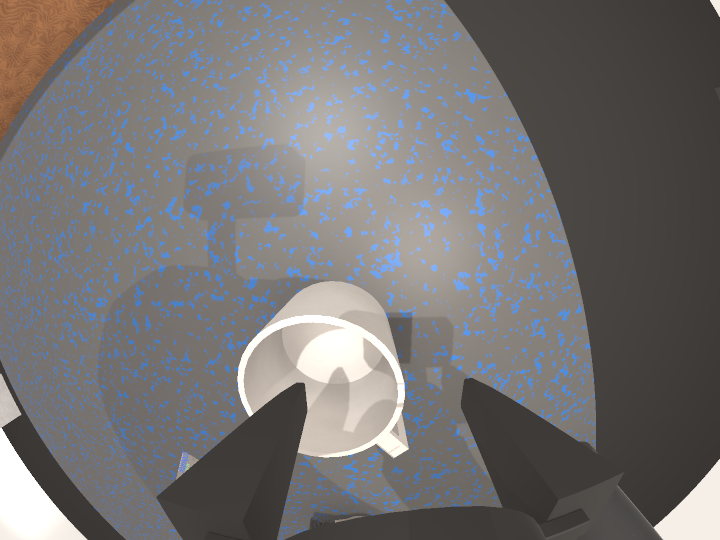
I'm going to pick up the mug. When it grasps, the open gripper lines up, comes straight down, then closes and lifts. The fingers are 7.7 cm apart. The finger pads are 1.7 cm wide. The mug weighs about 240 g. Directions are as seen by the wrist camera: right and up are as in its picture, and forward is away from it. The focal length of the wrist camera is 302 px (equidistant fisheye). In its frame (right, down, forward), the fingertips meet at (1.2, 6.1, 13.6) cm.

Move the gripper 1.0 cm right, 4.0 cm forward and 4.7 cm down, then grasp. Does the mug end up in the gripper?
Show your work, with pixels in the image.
Open fingertips: (335, 435) and (451, 430)
Their height above the table: 6.0 cm
Way in: a finger hits the mug at (331, 456).
Answer: No.

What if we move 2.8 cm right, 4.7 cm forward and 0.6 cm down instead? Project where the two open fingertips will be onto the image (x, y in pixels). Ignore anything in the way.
(362, 376) and (478, 370)

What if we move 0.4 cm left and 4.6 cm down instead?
(304, 469) and (446, 465)

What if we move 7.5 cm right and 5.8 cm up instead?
(464, 277) and (586, 274)

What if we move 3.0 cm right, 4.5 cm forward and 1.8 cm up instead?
(366, 341) and (485, 336)

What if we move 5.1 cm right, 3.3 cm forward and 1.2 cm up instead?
(401, 355) and (519, 347)

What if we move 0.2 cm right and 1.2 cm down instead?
(312, 417) and (464, 412)

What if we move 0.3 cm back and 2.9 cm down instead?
(308, 447) and (458, 443)

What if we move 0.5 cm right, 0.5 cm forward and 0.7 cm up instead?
(316, 379) and (468, 374)
